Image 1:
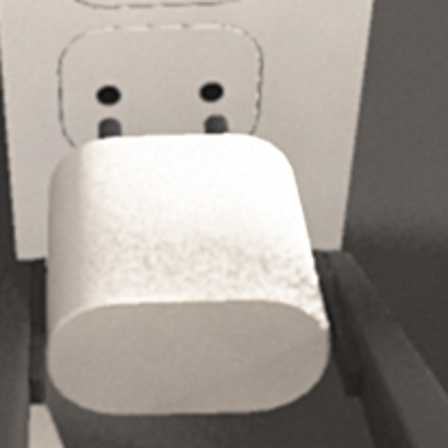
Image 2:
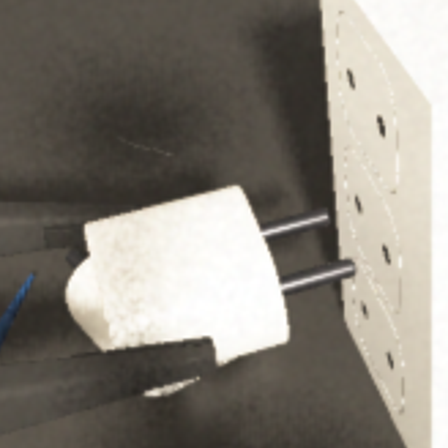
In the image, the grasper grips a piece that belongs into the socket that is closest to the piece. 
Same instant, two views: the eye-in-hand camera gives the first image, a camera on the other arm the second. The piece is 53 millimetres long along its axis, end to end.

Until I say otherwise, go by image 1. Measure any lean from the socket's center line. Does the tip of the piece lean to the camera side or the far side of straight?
It leans to the camera side, by 2°.

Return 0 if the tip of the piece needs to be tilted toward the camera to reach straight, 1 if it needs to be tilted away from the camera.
1

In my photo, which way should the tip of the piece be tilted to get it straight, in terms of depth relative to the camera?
Away from the camera

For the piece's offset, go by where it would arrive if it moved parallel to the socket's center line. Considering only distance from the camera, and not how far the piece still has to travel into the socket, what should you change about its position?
Move it closer to the camera
